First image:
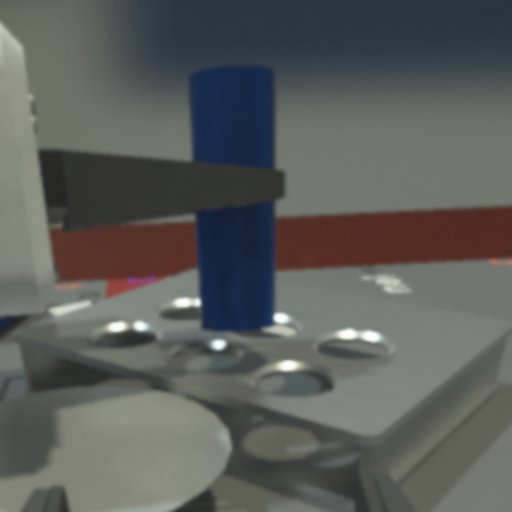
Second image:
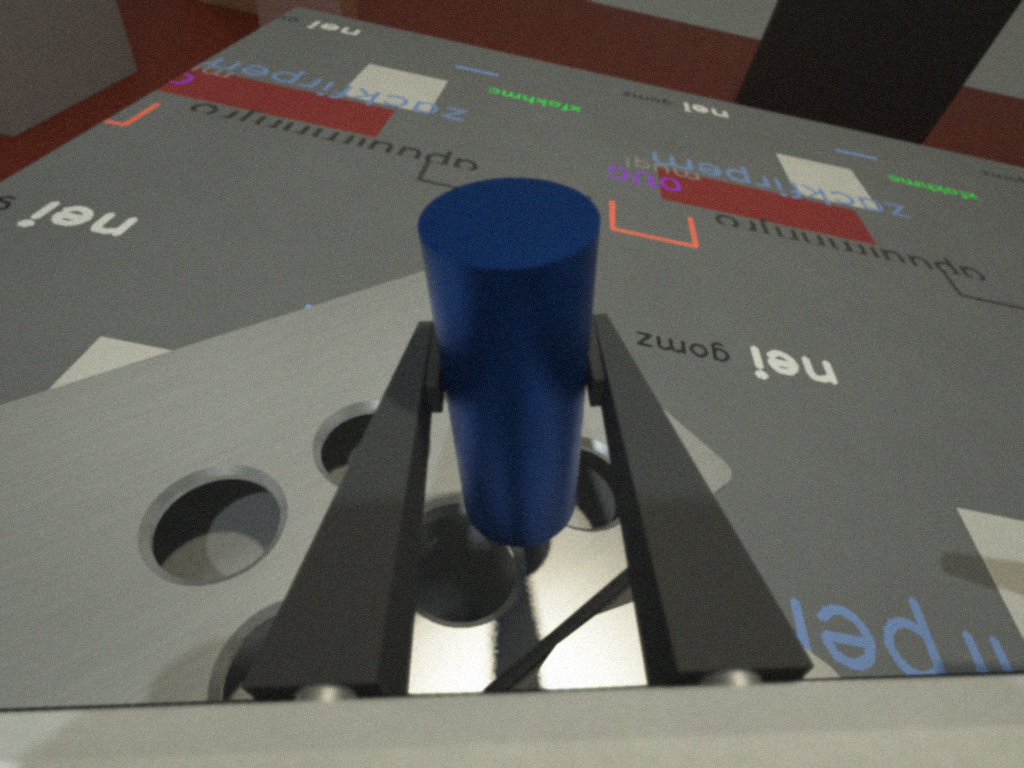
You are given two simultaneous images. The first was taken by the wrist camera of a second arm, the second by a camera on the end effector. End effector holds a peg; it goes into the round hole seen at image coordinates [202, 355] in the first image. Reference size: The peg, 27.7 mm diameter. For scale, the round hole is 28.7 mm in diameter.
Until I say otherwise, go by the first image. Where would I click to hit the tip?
(238, 326)
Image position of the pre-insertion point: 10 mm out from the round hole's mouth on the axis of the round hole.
(201, 329)
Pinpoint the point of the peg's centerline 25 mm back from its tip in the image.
(236, 251)
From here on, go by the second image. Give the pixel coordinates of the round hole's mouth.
(461, 560)
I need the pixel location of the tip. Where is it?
(519, 496)
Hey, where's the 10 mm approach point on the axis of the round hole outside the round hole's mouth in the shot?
(465, 541)
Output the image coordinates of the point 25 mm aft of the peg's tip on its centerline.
(517, 431)
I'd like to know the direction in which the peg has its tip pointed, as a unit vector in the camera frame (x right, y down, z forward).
[0.03, 0.70, 0.71]
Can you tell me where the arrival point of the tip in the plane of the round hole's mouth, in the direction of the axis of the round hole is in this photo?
(511, 523)
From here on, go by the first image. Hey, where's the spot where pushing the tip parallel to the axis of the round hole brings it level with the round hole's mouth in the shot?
(238, 363)
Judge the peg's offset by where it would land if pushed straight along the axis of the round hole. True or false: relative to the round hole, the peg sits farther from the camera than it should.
False
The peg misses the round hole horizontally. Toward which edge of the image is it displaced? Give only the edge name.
right
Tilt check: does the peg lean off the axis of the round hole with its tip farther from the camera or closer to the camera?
Closer
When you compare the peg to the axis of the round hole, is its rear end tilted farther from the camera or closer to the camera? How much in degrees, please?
11° farther
